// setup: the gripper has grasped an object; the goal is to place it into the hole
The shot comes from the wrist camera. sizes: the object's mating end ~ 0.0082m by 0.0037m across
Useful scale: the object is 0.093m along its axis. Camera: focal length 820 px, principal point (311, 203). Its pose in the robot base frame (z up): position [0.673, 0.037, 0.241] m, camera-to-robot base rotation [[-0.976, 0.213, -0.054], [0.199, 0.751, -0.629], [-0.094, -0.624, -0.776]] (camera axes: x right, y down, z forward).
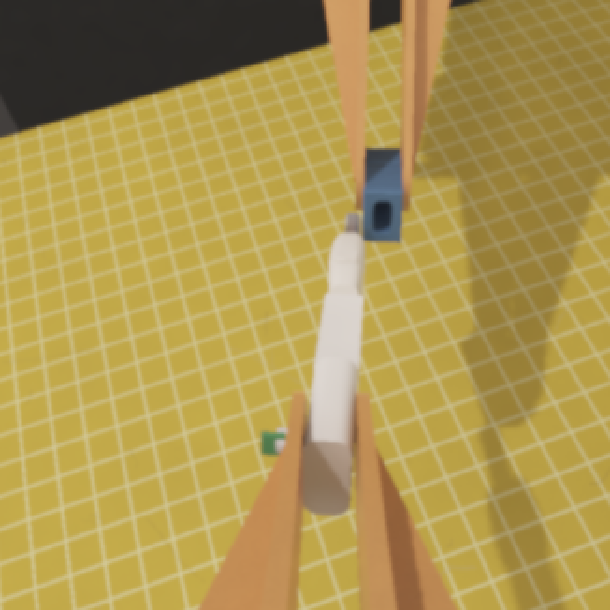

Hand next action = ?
Move the object 7.6 mm to the right and 1.8 mm nearer to the camera. Then guide it straight in.

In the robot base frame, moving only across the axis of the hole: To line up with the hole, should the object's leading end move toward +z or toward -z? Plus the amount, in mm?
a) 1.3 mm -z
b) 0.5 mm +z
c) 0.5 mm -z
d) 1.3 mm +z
d

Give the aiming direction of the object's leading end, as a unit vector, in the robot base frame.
[-0.22, -0.86, -0.47]

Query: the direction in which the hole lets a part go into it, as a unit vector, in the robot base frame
[-0.20, -0.87, -0.45]

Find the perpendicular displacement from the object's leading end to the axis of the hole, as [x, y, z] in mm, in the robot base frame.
[-7.7, 1.1, 1.3]

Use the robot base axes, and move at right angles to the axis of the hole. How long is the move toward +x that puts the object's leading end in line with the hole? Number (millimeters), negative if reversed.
-7.7
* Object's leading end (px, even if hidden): (352, 227)
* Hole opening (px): (382, 217)
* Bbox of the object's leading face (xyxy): [345, 213, 360, 240]
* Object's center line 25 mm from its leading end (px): (348, 272)
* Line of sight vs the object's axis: 25°
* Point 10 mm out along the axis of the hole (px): (382, 234)
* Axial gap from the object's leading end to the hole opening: 2.1 mm
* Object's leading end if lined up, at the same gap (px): (382, 221)
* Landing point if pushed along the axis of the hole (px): (353, 223)
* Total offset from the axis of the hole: 7.9 mm
